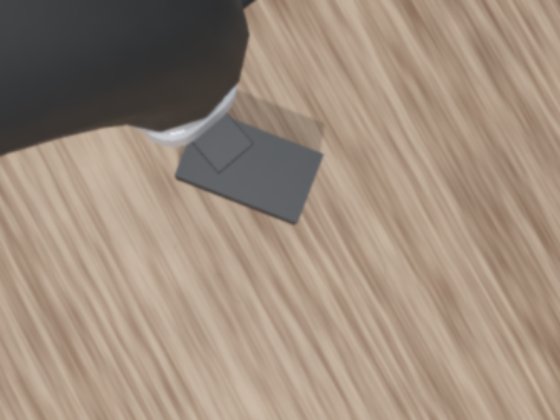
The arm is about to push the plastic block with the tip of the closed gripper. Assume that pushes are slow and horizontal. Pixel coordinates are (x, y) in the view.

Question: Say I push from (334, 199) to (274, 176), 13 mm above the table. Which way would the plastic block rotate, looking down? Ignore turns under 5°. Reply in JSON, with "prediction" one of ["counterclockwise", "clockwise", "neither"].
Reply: {"prediction": "neither"}
